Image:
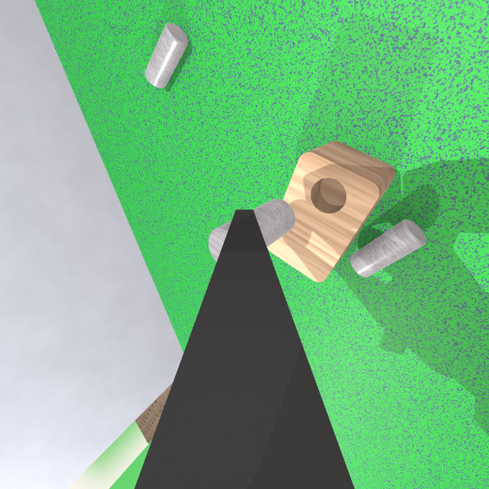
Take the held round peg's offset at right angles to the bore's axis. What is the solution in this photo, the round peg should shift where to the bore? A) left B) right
B
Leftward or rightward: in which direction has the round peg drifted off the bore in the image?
Leftward
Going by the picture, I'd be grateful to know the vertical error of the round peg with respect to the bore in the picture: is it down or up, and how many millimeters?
Down, 6 mm
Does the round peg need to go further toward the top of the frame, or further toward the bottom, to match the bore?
Further toward the top
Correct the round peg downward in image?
No
